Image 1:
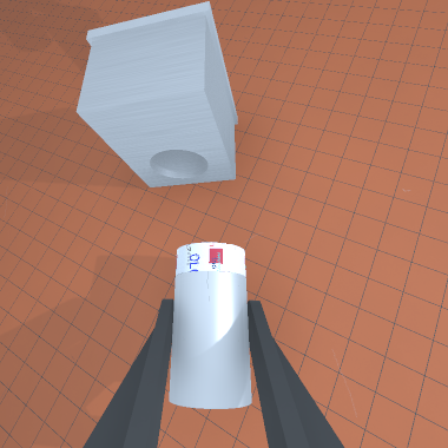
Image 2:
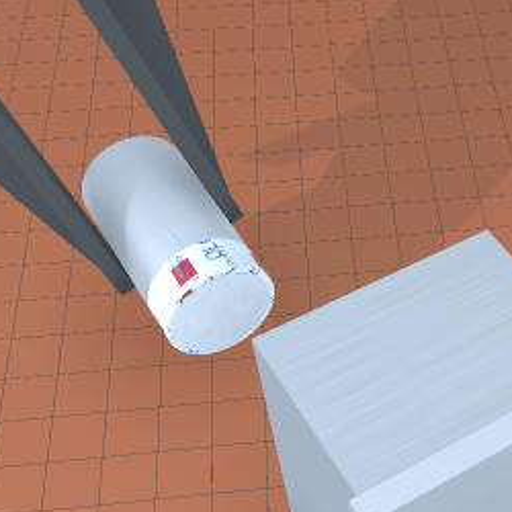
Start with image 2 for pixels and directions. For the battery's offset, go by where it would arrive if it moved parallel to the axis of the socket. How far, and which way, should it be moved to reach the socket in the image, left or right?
19 mm right
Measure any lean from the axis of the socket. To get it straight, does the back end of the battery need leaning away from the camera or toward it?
Away from the camera
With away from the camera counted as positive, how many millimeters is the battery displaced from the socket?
-9 mm
